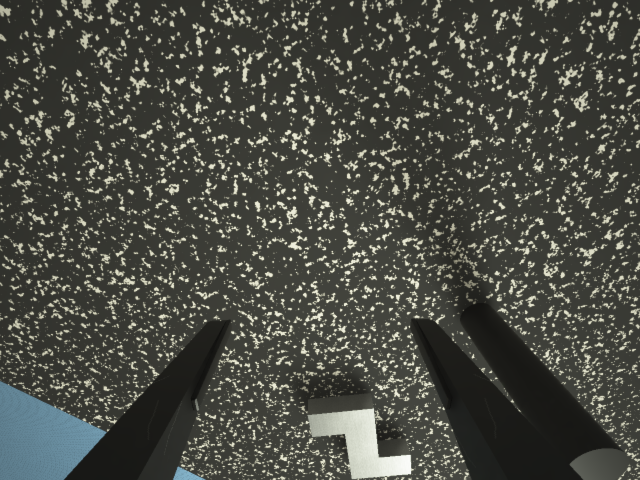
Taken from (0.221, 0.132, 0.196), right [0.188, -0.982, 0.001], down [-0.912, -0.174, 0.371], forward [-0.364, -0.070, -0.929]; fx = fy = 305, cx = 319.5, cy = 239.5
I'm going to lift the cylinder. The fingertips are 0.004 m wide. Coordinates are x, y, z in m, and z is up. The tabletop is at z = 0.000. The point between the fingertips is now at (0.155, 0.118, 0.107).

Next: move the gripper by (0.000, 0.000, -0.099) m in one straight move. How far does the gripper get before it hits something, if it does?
All the way
